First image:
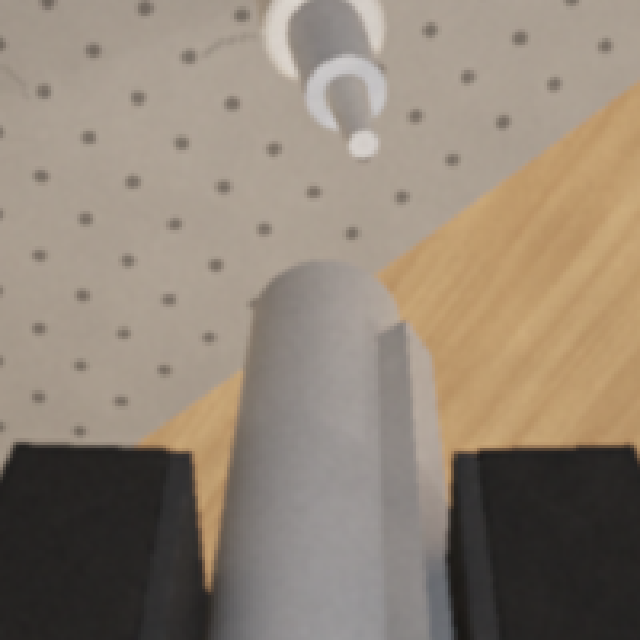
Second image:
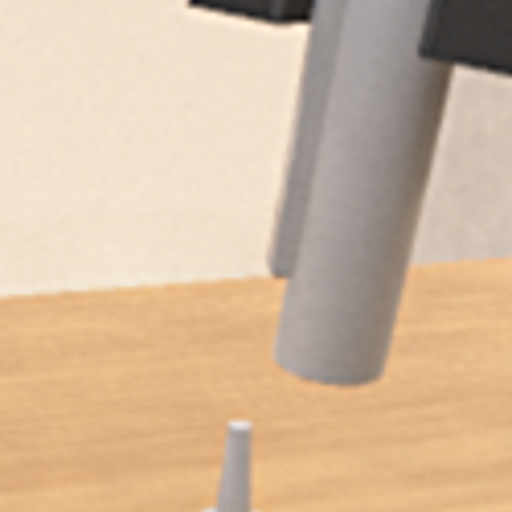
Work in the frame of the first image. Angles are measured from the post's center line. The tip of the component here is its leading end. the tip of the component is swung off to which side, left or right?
right

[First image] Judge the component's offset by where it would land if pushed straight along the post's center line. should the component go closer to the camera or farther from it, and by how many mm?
closer to the camera, 13.0 mm

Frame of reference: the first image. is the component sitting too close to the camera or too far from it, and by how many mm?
too far from the camera, 13.0 mm

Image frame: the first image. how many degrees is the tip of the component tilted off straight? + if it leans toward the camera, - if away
-7°

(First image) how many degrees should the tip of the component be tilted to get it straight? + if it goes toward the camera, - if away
+7°

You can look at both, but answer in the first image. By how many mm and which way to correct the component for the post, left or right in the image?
6.8 mm right

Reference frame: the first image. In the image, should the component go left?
No
